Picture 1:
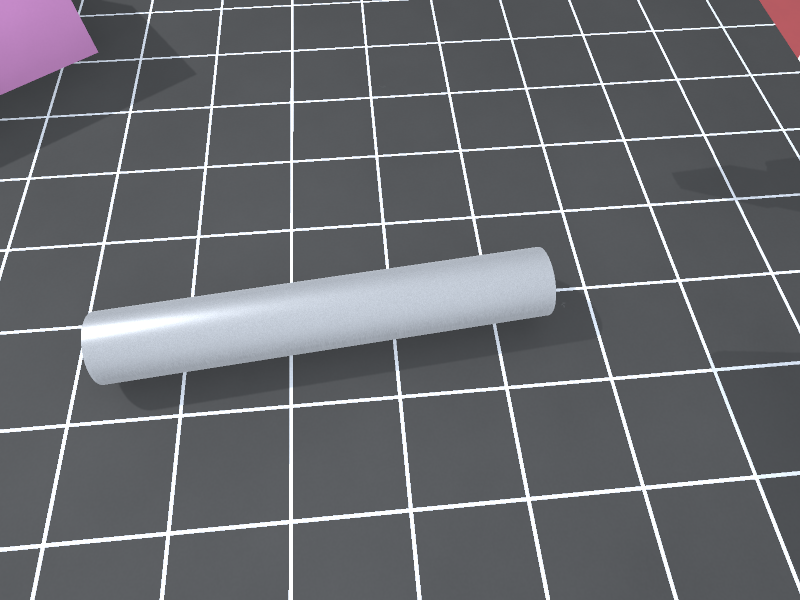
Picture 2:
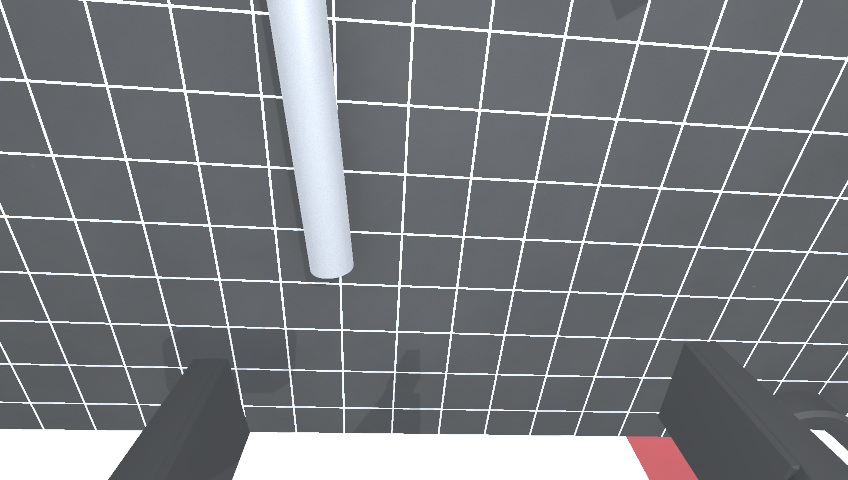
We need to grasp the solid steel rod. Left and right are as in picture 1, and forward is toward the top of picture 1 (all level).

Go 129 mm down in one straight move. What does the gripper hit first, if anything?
The solid steel rod
